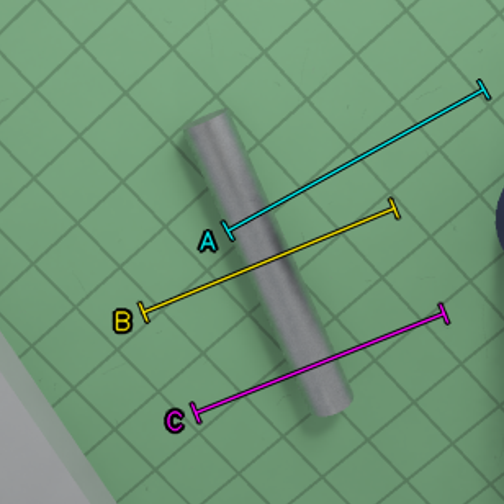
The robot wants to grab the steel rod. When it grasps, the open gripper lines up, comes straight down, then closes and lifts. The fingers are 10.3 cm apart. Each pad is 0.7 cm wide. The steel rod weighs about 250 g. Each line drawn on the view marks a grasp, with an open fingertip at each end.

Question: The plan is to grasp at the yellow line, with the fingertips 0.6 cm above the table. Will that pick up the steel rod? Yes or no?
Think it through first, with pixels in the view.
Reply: Open fingertips: (143, 312) and (394, 208)
Way in: clear.
The fingers overlap it by 1.3 cm from their tips.
Width at the pads: 1.8 cm
Once gripped, the pads press on it head-on.
Weight: about 250 g
Center of mass: (269, 264), 0.0 cm horizontally from the middle of where it's gripped
The pads can hold that.
Answer: Yes
